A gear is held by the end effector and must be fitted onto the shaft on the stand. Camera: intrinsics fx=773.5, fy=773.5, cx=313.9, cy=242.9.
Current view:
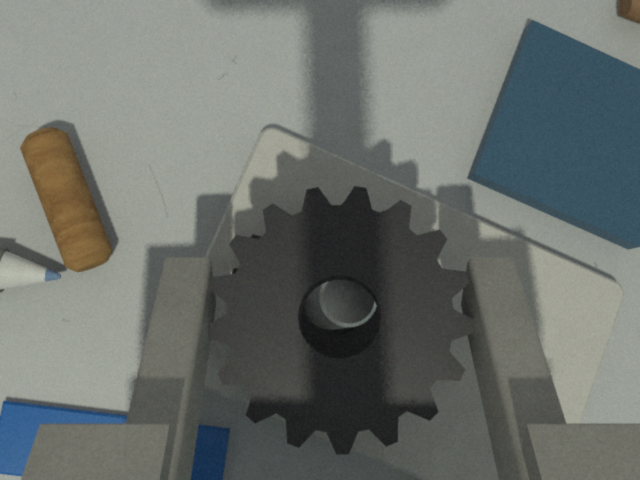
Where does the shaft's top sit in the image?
(349, 297)
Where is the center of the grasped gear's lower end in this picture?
(339, 318)
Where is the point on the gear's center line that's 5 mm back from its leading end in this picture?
(339, 317)
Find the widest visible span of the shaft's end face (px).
52 px
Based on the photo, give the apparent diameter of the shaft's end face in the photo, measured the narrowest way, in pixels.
51 px
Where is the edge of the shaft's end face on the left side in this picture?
(323, 296)
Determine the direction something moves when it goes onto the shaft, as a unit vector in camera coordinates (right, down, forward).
[-0.14, 0.13, 0.98]
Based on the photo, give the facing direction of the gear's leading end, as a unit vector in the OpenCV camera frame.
[0.04, 0.14, 0.99]
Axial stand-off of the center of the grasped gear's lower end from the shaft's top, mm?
Unclear when looking along the axis: about 0 to 14 mm. A look from the side would settle it.
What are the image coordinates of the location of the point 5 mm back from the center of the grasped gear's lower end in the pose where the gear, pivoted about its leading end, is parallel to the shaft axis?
(343, 317)
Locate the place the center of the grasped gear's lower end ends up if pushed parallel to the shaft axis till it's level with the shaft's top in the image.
(332, 320)
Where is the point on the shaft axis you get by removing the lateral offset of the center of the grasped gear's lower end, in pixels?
(357, 294)
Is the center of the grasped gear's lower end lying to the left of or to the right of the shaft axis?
left
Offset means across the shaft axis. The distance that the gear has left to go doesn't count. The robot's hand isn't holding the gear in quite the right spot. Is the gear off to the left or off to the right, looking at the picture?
It's off to the left.
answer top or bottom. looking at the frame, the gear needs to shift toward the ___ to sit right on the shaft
top
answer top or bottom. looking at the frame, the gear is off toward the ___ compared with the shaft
bottom
